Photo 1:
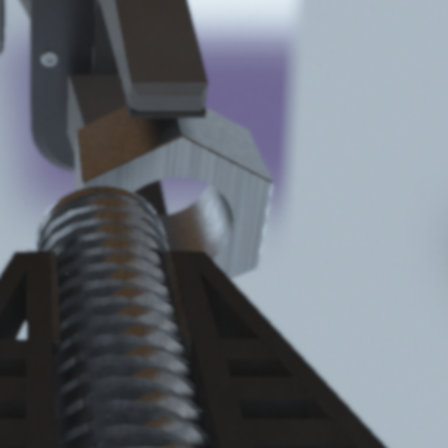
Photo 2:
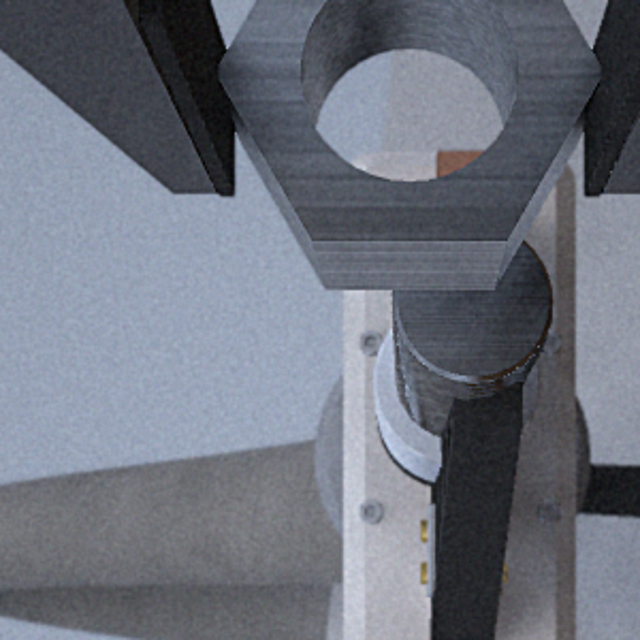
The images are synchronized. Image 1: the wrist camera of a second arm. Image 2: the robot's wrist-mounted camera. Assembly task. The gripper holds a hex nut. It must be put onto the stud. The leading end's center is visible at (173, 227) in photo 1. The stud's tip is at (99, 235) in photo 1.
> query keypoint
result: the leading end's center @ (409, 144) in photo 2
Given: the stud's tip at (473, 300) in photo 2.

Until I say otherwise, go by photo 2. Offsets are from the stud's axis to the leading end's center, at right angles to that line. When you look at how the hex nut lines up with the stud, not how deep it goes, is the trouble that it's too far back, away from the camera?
Yes

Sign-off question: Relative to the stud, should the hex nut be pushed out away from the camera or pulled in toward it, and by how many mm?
In toward the camera, 13.3 mm

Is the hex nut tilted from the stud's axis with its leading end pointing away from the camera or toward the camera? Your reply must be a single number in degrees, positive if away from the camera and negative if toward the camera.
0.0

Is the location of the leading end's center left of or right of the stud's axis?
left
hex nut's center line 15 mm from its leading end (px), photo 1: (160, 177)
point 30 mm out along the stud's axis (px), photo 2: (491, 215)
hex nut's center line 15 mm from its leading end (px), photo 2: (409, 81)
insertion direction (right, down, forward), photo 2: [0.00, 0.00, 1.00]
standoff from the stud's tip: 1.18 cm
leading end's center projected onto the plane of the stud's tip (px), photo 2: (409, 183)
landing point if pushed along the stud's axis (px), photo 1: (185, 273)

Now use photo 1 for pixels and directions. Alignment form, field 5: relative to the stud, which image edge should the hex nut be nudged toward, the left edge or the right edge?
Left edge

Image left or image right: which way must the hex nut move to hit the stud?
Image left
